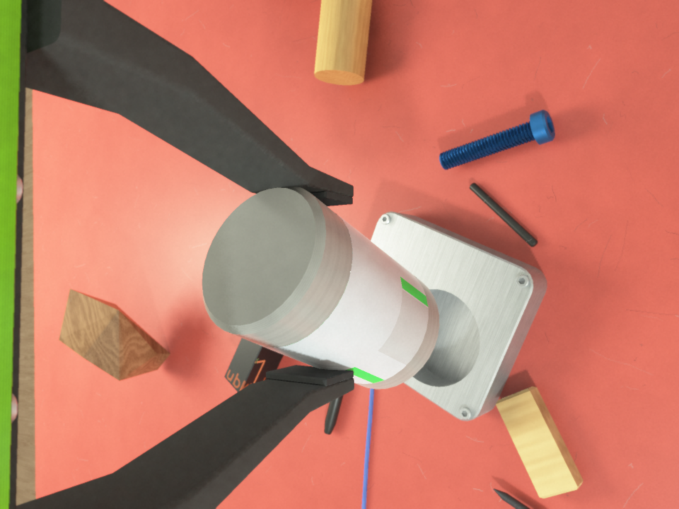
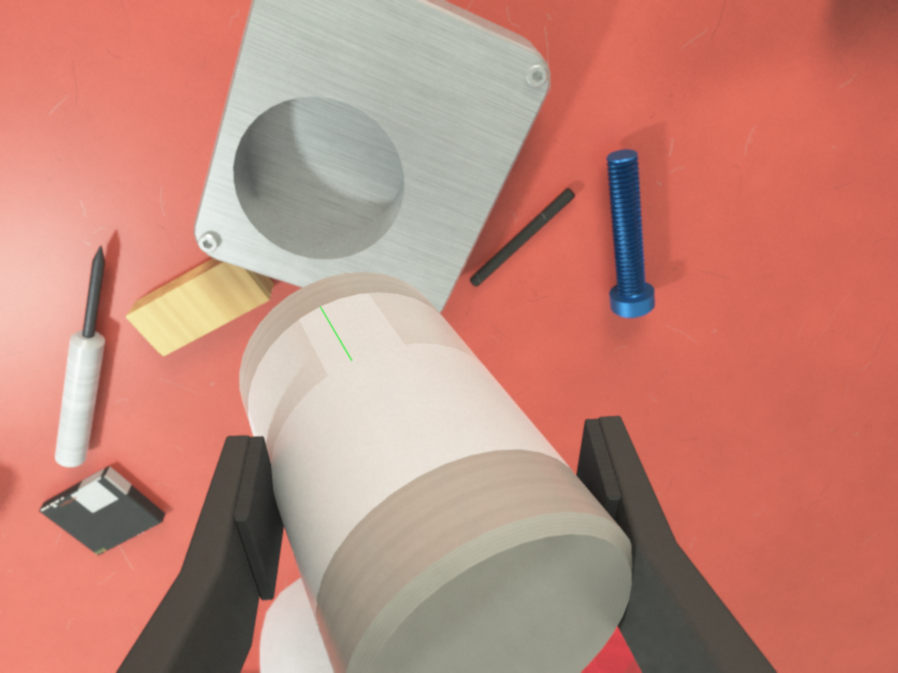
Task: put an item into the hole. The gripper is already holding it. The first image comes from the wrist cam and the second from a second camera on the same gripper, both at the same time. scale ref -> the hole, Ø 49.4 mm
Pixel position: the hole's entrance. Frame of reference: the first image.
(434, 337)

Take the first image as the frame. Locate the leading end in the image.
(386, 329)

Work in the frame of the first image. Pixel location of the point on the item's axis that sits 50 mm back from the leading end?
(309, 285)

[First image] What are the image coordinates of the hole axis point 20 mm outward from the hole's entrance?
(414, 341)

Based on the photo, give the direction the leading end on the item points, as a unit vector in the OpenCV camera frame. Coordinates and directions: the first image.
[0.56, 0.39, 0.73]

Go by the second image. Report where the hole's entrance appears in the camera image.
(319, 183)

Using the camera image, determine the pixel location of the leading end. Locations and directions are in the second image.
(344, 362)

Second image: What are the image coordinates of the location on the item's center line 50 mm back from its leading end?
(433, 519)

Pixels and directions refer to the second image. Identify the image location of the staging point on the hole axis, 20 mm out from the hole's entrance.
(312, 209)

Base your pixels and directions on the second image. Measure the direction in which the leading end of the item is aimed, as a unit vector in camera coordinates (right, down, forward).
[-0.41, -0.50, 0.76]

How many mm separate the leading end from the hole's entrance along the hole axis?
69.7 mm

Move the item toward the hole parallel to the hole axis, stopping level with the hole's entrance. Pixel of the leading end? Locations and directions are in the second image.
(359, 233)

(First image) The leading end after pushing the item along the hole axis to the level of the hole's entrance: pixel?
(463, 318)

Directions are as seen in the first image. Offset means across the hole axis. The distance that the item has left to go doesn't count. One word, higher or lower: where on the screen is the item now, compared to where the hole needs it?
higher

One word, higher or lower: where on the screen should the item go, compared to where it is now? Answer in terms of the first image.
lower

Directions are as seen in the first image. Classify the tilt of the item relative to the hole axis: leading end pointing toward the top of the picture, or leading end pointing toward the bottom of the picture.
Down

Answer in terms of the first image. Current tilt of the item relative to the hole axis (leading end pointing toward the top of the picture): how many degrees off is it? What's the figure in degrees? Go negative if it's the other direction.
-20

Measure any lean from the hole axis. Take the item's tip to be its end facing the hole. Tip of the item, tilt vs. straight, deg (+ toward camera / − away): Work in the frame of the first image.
-6°

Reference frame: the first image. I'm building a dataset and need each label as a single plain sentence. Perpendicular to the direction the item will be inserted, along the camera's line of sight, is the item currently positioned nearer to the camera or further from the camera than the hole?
It is positioned nearer to the camera.
